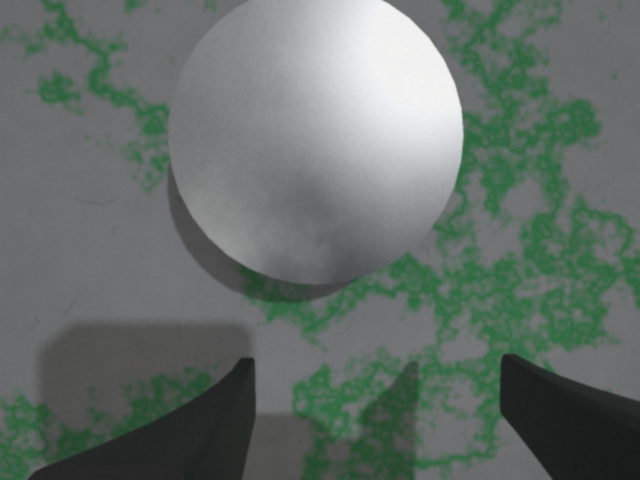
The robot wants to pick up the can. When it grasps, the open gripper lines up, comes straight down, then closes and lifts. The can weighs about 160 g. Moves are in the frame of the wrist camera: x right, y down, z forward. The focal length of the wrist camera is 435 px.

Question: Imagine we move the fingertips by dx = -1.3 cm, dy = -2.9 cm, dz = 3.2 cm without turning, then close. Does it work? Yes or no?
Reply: No
